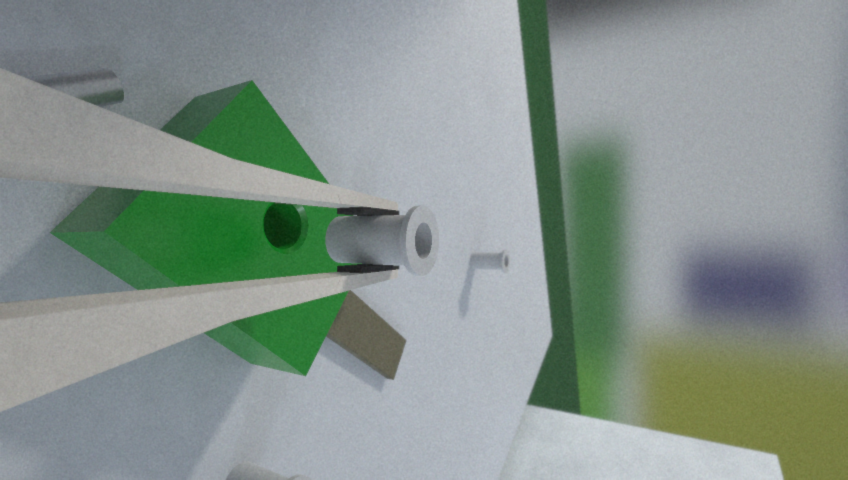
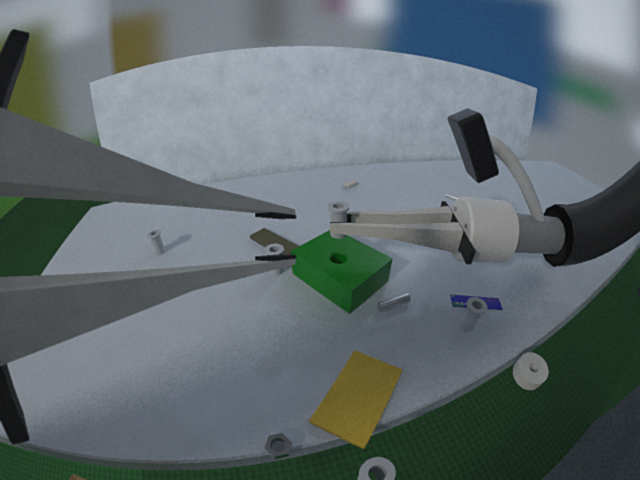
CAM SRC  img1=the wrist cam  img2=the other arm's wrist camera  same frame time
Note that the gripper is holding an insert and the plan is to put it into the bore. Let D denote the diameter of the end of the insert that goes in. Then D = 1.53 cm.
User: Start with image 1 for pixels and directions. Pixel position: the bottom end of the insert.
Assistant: (341, 239)
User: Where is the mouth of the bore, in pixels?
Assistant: (286, 224)
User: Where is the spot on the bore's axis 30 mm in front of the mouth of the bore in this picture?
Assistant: (352, 223)
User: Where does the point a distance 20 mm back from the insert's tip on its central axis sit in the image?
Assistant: (392, 240)
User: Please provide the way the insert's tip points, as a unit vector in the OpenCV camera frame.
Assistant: [-0.88, -0.01, 0.47]
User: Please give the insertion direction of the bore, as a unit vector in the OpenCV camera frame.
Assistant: [-0.87, 0.00, 0.50]
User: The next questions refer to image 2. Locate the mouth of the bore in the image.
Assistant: (338, 257)
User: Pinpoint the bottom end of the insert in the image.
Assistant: (338, 234)
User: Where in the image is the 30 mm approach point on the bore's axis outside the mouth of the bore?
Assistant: (339, 232)
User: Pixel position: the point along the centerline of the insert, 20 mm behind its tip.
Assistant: (338, 216)
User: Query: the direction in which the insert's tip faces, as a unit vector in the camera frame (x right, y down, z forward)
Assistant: [0.05, 0.84, 0.53]
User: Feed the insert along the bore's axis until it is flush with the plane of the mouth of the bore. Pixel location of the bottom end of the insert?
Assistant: (337, 254)
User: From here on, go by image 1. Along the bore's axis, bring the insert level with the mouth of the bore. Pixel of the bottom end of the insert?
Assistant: (289, 239)
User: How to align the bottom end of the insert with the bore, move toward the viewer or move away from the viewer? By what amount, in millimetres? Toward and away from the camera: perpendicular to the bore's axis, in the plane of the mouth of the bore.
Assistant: 1 mm toward
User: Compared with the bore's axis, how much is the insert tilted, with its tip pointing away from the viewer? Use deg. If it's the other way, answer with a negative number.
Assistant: -2
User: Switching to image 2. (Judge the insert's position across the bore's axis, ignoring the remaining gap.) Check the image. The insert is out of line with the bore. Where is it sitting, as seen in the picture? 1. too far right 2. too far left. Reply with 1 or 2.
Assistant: 2
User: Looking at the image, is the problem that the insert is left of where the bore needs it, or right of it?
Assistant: It's left of it.
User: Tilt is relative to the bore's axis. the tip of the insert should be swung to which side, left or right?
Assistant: left
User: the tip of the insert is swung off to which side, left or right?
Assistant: right
